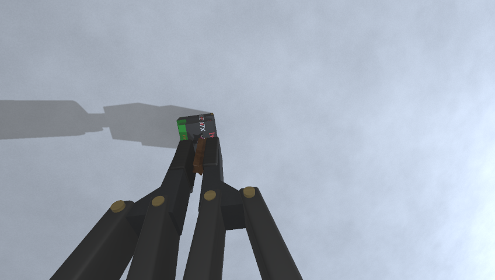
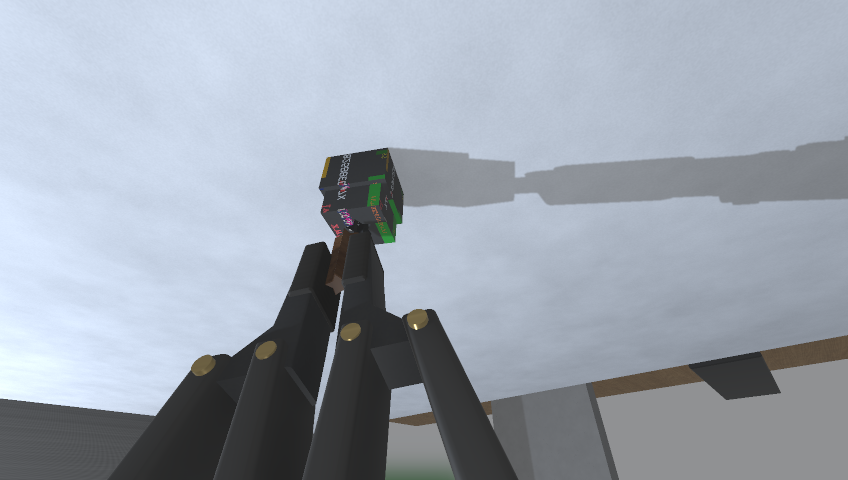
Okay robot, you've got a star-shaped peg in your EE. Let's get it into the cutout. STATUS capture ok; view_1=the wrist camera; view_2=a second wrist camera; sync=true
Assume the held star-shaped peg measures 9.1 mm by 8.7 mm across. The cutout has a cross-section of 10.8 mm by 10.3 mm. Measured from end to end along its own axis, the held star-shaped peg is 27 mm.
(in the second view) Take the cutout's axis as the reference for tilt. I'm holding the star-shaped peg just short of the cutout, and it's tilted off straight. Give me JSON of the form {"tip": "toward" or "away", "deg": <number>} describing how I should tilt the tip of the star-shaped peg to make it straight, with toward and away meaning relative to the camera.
{"tip": "toward", "deg": 21}
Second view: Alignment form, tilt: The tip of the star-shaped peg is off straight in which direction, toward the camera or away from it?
The tip is off straight by 21° away from the camera.
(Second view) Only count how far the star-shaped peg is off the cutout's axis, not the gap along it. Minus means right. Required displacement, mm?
-4 mm
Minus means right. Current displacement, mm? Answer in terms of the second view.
4 mm
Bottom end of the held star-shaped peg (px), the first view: (204, 142)
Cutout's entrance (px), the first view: (198, 139)
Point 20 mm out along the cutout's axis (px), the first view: (197, 147)
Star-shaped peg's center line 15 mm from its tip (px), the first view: (201, 156)
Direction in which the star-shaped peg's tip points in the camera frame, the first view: [-0.09, -0.55, 0.83]
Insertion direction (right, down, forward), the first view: [-0.21, -0.23, 0.95]
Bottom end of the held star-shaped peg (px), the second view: (348, 238)
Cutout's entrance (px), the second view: (359, 228)
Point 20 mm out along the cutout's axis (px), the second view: (353, 272)
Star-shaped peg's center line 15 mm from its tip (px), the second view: (343, 261)
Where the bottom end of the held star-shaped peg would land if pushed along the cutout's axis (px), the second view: (350, 227)
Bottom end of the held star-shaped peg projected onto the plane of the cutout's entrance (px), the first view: (204, 140)
